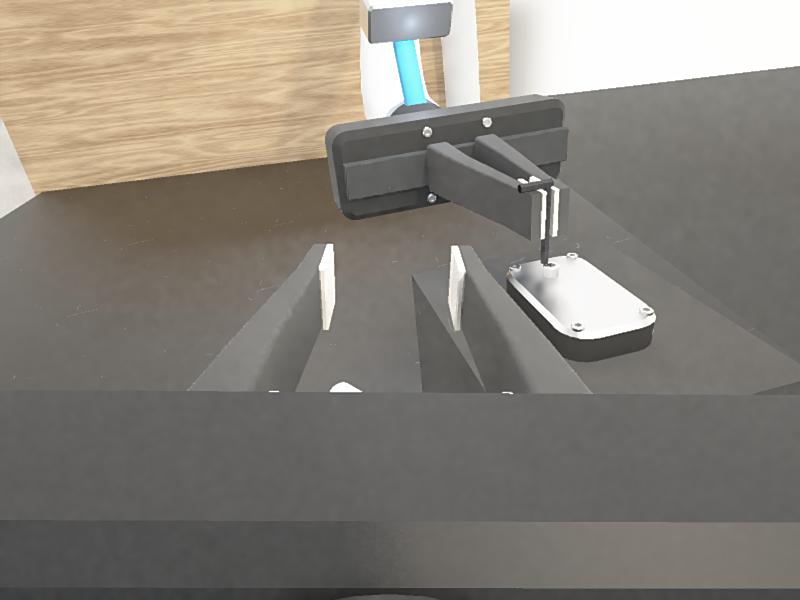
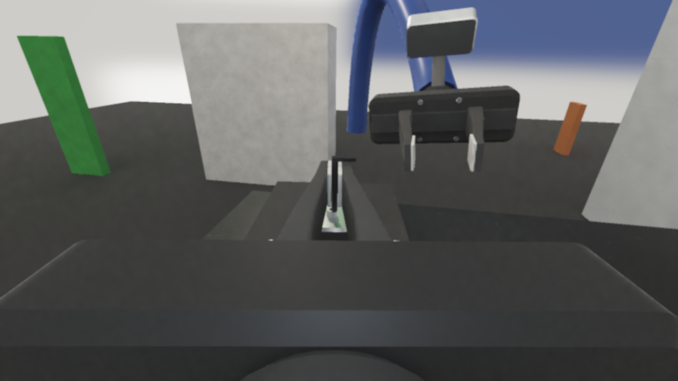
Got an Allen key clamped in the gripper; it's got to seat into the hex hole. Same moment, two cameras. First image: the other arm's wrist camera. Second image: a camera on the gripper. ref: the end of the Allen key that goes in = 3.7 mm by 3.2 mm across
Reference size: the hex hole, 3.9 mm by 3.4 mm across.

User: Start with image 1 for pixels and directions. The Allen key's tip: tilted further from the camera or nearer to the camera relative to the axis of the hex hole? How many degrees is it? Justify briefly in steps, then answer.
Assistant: If it were straight, the Allen key would be seen about 64° from end-on
It's seen about 64° from end-on
Its rear end leans 64 - 64 = 0°
Final answer: 0°
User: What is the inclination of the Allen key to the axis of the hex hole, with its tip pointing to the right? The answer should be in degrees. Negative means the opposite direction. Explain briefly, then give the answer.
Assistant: Tip at x=544, y=262
30 mm back along its center line: x=547, y=193
If it were straight, that would be at x=547, y=193
The difference has a component of 0.0 px to the left
At about 2.64 px/mm, that's 0.0 / 2.64 = 0.0 mm
Its rear end leans asin(0.0 / 30) = 0° that way
Final answer: 0
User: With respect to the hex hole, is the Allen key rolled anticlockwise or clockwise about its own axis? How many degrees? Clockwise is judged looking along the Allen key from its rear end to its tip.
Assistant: Can't tell exactly from this view: probably between 31° clockwise and 20° anticlockwise. I'd look again from closer, or from another side.
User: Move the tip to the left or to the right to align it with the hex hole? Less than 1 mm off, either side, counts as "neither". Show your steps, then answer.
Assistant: Tip at x=544, y=262, hex hole at x=551, y=264
Gap along the axis ≈ 0.2 mm
Pushed straight in, it lands at x=544, y=263
Its miss has a component of 7.0 px to the left
Scale that way ≈ 2.48 px/mm
Offset = 7.0 / 2.48 = 2.8 mm
Final answer: right
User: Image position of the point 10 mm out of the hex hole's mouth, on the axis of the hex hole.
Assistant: x=552, y=242
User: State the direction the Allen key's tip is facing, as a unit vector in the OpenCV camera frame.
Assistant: [0.09, 0.87, 0.49]
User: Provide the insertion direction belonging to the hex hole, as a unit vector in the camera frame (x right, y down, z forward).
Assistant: [0.09, 0.87, 0.49]
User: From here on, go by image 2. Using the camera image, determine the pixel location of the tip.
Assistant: x=334, y=211
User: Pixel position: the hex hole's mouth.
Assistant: x=331, y=209
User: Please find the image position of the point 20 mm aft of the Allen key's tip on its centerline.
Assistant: x=334, y=181
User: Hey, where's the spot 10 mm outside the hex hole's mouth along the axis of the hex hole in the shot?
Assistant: x=331, y=195
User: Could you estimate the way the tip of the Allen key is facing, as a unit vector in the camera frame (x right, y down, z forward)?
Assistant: [-0.01, 0.90, 0.43]
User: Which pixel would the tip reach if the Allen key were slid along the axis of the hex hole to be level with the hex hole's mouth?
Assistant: x=334, y=211
